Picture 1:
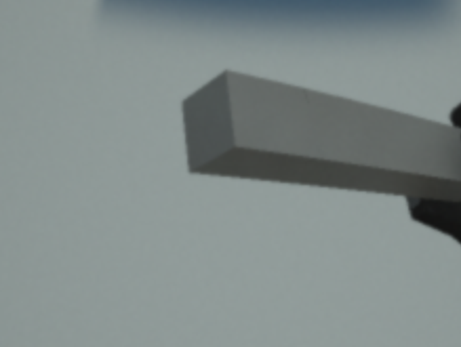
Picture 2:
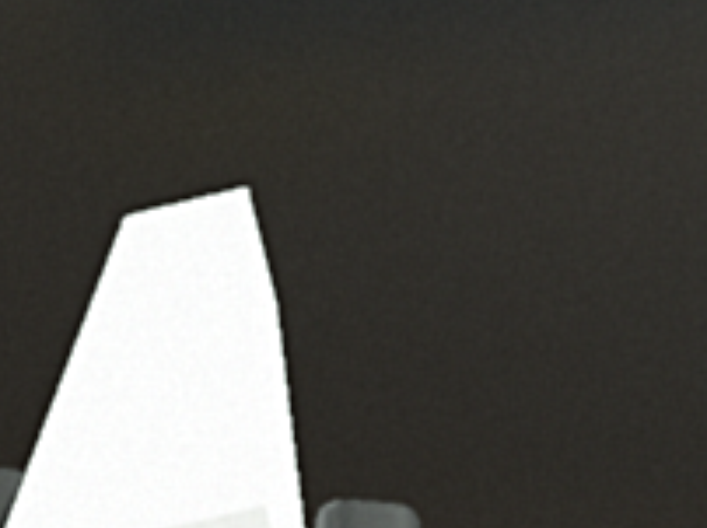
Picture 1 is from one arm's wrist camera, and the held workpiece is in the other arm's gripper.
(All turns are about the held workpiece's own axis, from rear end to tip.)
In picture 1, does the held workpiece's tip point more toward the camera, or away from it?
Toward

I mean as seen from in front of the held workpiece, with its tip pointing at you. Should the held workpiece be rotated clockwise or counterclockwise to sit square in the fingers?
Counterclockwise

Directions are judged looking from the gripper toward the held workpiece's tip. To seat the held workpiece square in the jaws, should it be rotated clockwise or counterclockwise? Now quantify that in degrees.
Clockwise, 19 degrees

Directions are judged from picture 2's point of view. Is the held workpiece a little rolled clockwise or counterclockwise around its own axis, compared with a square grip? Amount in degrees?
Counterclockwise, 19 degrees
